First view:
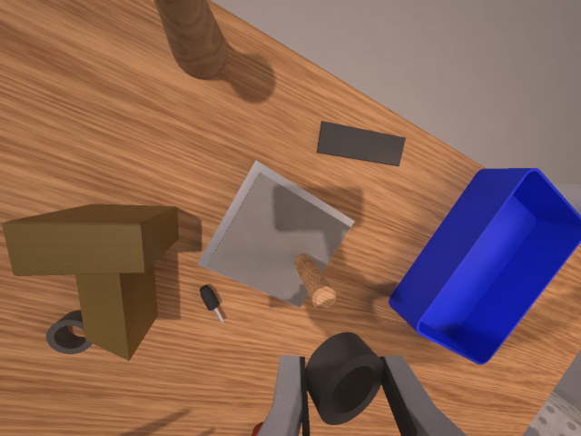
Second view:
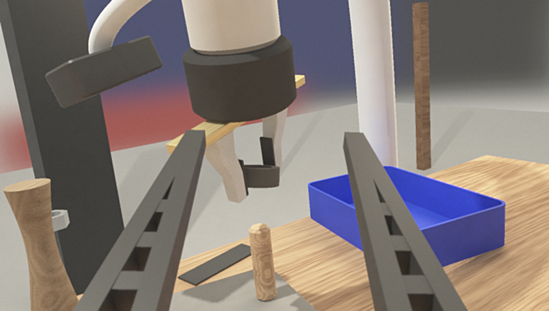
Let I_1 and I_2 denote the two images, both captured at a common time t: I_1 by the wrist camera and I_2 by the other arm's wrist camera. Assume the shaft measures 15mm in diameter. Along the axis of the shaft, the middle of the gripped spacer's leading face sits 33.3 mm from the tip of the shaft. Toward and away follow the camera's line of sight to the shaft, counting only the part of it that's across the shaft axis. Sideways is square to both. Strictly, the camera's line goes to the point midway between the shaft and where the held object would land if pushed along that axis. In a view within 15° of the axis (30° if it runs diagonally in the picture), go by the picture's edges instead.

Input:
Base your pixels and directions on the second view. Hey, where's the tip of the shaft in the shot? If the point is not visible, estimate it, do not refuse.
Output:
(258, 226)
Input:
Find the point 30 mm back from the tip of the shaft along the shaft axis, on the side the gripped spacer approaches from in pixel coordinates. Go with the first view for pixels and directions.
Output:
(349, 340)
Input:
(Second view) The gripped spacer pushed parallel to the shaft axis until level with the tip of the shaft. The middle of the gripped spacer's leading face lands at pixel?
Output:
(261, 232)
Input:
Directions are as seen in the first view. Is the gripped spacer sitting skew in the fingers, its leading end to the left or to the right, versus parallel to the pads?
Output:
left
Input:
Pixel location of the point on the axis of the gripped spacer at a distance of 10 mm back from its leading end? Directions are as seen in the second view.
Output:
(256, 169)
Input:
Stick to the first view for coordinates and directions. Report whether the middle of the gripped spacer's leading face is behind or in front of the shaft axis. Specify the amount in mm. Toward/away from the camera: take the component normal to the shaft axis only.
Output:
3.3 mm behind
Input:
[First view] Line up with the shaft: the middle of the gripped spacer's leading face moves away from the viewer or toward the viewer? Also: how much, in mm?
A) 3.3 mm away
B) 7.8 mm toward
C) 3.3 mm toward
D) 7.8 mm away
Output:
C
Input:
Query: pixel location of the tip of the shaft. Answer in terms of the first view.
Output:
(325, 300)
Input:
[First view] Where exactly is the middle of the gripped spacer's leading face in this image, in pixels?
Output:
(335, 363)
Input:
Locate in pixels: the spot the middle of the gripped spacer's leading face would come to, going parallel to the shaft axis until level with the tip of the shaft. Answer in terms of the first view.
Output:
(312, 312)
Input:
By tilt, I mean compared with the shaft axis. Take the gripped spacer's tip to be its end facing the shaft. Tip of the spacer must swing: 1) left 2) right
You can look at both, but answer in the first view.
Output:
2
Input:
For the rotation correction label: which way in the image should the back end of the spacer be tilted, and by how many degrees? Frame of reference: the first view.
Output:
Left, 10°
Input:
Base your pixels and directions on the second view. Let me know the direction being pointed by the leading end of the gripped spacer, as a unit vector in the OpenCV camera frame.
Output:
[-0.03, 1.00, 0.07]
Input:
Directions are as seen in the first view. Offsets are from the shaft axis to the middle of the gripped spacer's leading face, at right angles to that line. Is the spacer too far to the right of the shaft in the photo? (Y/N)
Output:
N
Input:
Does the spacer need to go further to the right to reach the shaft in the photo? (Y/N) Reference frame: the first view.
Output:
Y
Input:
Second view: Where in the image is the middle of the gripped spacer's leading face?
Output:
(255, 184)
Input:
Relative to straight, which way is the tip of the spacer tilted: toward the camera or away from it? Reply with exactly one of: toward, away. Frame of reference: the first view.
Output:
toward
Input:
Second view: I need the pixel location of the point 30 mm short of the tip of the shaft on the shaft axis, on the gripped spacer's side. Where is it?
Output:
(254, 185)
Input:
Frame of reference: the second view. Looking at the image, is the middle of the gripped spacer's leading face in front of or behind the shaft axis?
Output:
in front
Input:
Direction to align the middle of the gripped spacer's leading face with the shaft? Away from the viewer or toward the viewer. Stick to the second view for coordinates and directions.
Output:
away
